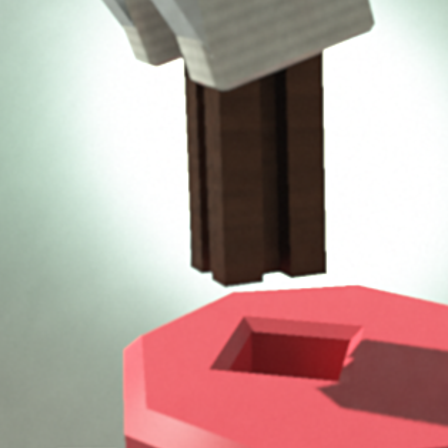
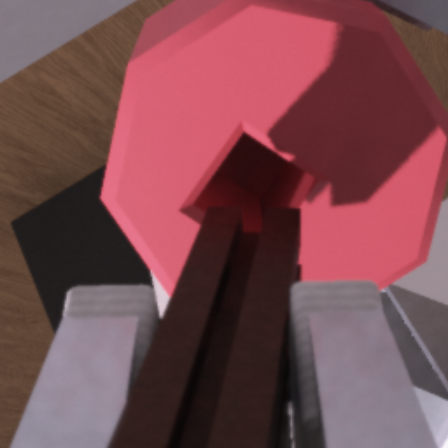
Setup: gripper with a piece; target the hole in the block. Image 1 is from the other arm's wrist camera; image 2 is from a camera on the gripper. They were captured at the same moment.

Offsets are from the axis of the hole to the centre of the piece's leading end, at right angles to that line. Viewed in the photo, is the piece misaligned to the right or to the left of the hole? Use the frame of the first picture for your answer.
Left
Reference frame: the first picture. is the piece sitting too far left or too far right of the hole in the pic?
too far left
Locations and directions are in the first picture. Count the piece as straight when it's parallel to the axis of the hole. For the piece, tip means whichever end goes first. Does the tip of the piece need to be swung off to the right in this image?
No.
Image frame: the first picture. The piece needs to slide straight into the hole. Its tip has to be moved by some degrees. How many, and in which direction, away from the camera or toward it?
7 degrees, away from the camera.
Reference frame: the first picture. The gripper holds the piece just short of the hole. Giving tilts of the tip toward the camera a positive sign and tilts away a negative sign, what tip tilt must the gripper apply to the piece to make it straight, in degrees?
-7°
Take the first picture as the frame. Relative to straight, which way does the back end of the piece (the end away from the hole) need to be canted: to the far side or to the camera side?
Camera side
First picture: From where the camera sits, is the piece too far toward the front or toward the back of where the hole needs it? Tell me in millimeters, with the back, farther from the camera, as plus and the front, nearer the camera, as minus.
-0.9 mm
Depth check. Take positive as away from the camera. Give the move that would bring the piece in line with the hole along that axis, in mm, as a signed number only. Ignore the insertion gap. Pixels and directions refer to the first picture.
+0.9
